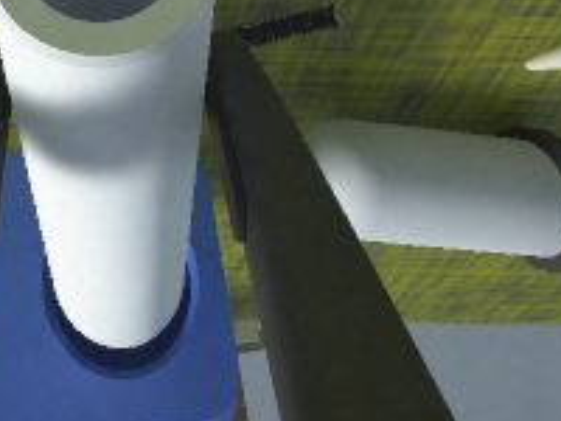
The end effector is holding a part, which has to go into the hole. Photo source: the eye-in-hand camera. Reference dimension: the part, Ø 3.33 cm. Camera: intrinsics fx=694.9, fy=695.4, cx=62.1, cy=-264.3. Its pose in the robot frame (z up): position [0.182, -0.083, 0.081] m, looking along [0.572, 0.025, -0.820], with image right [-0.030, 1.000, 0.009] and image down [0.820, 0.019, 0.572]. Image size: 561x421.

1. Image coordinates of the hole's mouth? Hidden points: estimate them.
x=119, y=275
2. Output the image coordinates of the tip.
x=117, y=262
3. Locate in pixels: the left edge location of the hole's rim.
x=50, y=291
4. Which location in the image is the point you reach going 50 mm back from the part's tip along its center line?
x=112, y=179
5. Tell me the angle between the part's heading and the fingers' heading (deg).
68.0 degrees
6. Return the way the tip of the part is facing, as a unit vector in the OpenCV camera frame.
[0.07, 0.80, 0.60]
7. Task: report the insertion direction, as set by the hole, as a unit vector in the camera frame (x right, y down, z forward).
[0.12, 0.81, 0.57]
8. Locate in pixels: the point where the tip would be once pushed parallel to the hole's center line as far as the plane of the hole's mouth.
x=119, y=270
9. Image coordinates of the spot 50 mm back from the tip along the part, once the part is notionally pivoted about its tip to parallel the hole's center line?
x=101, y=171
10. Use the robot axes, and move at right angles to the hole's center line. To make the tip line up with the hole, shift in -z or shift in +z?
+z
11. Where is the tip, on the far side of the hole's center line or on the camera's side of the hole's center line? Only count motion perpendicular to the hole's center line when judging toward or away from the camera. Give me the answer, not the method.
Far side
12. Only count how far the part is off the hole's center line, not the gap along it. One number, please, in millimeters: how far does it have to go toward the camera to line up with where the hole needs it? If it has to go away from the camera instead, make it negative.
+1.0 mm
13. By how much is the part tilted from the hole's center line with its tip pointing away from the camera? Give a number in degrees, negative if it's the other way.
+2.2
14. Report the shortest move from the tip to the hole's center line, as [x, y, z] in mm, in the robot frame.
[0.0, 0.0, 1.0]
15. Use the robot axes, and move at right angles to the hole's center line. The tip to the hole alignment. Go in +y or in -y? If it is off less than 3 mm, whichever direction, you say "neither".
neither
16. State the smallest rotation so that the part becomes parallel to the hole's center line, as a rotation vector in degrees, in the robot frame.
[0, -2, 3]
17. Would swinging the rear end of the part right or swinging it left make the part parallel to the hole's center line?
Left
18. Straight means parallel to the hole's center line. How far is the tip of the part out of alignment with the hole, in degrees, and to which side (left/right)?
2.4 degrees, left
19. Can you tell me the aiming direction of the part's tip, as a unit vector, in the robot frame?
[0.99, 0.10, -0.03]
